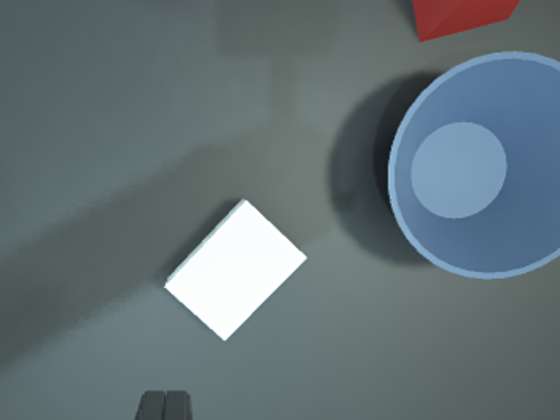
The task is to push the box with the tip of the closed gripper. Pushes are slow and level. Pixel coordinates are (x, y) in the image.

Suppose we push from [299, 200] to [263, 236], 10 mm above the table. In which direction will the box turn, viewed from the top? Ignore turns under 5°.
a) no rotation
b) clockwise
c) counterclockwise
a
